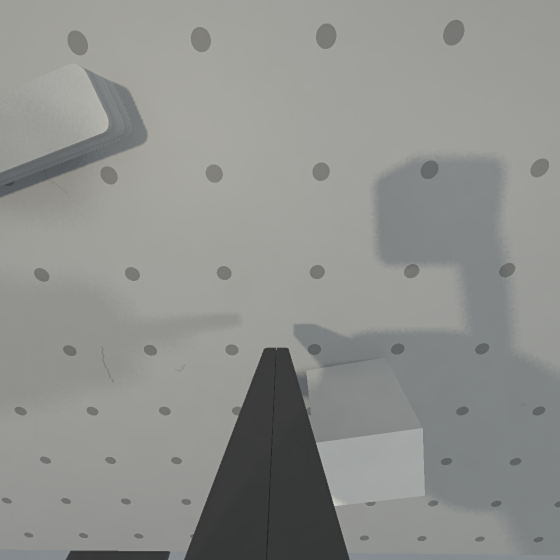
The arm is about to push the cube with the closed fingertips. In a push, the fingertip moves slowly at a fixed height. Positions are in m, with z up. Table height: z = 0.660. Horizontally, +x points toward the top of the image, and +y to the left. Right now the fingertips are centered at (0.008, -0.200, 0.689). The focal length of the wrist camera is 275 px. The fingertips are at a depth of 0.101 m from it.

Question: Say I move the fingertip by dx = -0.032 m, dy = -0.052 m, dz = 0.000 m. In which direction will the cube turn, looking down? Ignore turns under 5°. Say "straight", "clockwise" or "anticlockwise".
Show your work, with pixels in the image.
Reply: The push goes from (276, 353) to (403, 417).
In the image, it goes mostly right.
The center of mass is at (359, 426). Projected to the push's height, it's at (364, 444).
The push's line passes above the center of mass.
Pushing right, above the center of mass, turns it clockwise.
Answer: clockwise

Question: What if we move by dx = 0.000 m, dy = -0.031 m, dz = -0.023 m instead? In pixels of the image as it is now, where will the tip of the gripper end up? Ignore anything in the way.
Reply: (346, 320)

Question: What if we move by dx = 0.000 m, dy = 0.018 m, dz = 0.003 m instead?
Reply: (225, 357)

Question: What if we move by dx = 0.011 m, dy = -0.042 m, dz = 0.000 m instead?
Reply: (397, 328)

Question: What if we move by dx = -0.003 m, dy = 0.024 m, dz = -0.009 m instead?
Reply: (218, 345)

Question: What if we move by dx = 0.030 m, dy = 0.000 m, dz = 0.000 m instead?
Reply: (276, 276)

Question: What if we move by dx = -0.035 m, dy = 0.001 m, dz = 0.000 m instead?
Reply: (275, 422)
